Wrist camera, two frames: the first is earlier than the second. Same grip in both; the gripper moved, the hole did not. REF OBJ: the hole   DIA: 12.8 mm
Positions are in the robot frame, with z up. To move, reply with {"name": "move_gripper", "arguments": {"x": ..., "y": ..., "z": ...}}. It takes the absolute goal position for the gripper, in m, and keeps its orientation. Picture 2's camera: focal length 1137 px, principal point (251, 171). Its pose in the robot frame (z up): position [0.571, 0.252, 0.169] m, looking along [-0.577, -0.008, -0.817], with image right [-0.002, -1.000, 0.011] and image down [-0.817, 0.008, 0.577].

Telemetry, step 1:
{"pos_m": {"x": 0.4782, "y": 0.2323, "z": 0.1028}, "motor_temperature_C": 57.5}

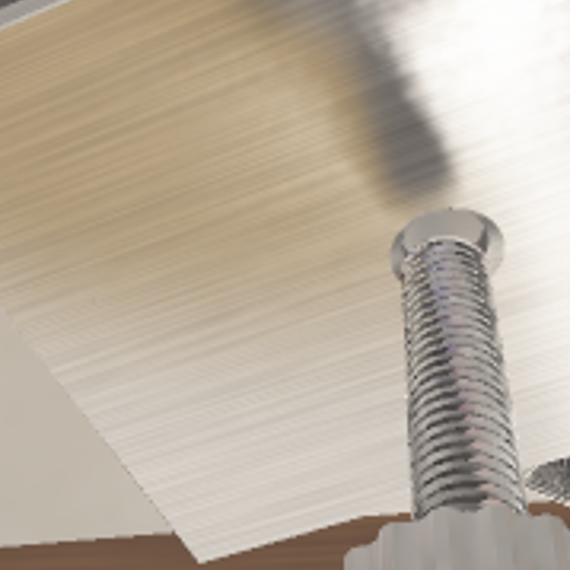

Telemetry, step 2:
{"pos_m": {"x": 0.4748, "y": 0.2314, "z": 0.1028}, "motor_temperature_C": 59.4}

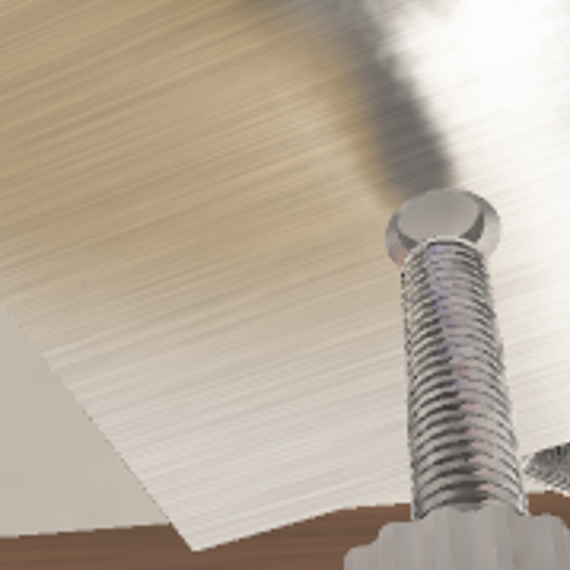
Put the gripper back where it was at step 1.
{"name": "move_gripper", "arguments": {"x": 0.4782, "y": 0.2323, "z": 0.1028}}

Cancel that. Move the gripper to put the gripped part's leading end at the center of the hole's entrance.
{"name": "move_gripper", "arguments": {"x": 0.4717, "y": 0.2298, "z": 0.0915}}
